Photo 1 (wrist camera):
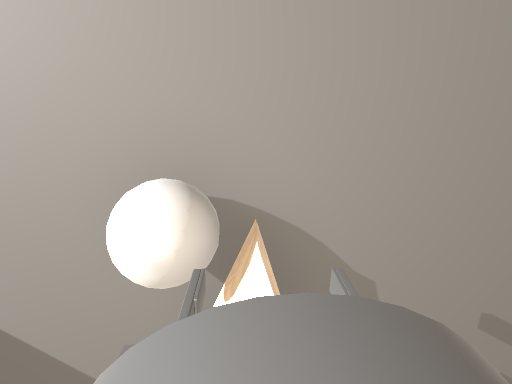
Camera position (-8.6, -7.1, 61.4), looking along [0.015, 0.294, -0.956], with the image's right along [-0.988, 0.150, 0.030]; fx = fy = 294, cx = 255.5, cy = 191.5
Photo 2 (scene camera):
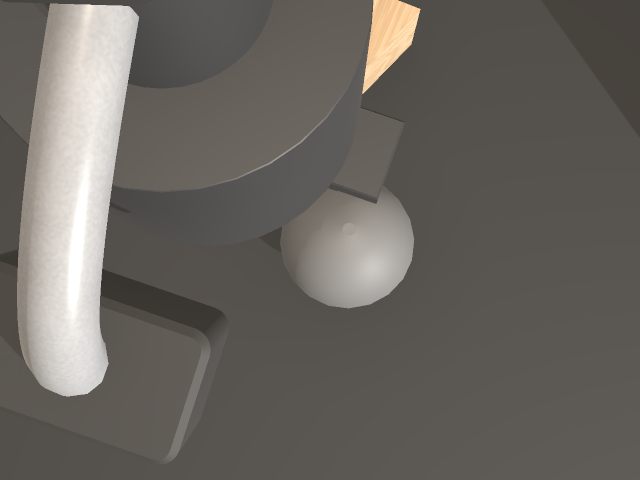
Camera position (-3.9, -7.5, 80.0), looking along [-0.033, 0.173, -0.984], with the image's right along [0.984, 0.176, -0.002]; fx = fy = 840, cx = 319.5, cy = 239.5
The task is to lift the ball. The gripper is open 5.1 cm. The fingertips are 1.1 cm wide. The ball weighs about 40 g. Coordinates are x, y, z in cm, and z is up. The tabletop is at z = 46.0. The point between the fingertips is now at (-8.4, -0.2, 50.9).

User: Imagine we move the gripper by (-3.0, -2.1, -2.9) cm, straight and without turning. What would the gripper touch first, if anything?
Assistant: Nothing

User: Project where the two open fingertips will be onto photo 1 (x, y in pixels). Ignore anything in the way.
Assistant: (266, 196) and (371, 197)

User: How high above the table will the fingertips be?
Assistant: 2.1 cm

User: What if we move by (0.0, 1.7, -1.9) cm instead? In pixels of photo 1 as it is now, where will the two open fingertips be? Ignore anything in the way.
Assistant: (217, 286) and (322, 286)

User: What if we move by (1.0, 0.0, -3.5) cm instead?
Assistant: (195, 243) and (293, 243)
